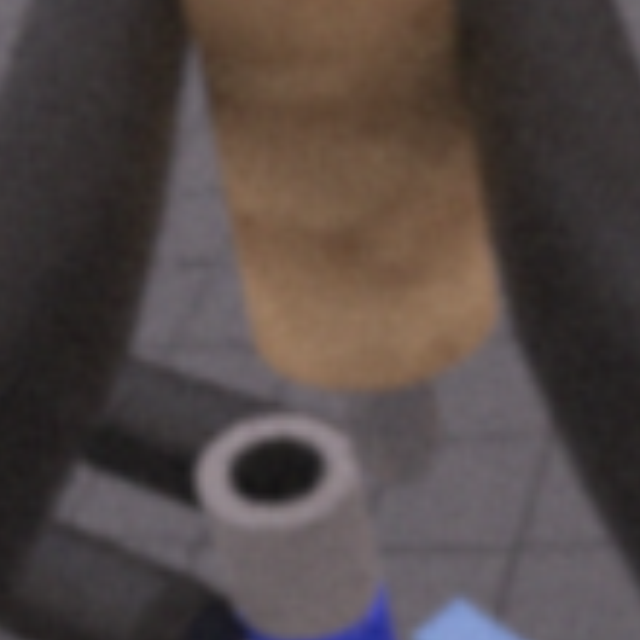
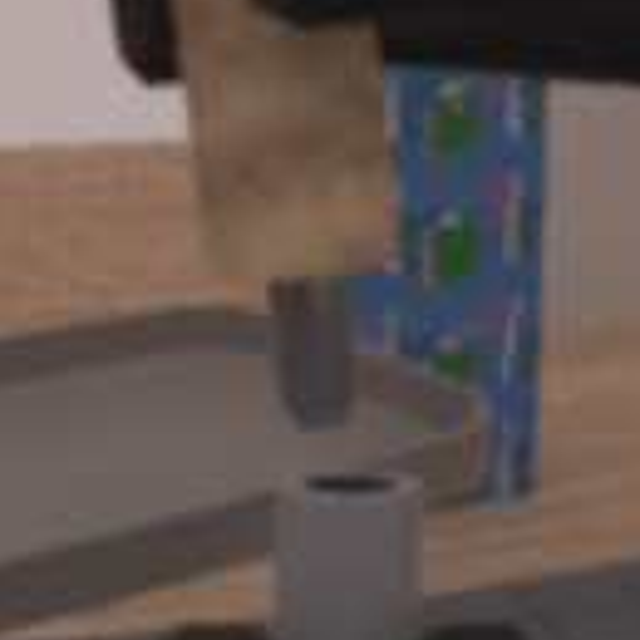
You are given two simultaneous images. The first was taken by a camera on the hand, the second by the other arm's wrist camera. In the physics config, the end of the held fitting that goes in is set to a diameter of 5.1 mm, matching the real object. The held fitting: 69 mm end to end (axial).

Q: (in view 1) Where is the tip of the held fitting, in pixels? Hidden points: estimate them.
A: (402, 467)

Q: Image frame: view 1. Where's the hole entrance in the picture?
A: (276, 470)

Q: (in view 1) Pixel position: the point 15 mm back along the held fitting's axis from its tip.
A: (363, 251)

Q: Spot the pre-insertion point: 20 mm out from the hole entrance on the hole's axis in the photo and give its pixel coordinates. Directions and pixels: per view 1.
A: (215, 221)

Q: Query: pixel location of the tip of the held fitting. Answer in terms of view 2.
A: (322, 423)

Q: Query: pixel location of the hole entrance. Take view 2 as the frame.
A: (349, 484)

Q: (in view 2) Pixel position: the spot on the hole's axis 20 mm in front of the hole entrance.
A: (354, 147)

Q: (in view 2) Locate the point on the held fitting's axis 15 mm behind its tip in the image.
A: (294, 192)

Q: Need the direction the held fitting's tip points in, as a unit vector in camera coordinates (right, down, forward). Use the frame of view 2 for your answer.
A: [0.11, 0.99, -0.01]

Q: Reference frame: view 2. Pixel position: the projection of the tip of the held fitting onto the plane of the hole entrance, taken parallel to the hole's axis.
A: (321, 459)

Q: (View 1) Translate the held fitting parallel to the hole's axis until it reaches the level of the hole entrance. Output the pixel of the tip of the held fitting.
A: (407, 493)

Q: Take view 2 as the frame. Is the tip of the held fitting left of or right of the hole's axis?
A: left

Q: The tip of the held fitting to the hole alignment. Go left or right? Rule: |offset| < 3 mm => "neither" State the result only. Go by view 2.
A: neither

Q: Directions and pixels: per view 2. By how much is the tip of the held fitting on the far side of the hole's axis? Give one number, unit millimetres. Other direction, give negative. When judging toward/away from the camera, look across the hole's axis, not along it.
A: 7.3

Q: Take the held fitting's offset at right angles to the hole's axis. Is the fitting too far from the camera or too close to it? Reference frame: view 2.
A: Too far from the camera, by 7.3 mm.

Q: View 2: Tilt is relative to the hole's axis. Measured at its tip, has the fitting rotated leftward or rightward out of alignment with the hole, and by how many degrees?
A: Rightward, 7°

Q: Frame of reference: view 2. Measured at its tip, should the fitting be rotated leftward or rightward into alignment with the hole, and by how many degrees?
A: Leftward, 7°

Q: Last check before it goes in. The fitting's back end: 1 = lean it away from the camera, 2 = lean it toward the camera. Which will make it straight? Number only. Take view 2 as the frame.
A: 1

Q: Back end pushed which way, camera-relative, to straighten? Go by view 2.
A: Away from the camera.
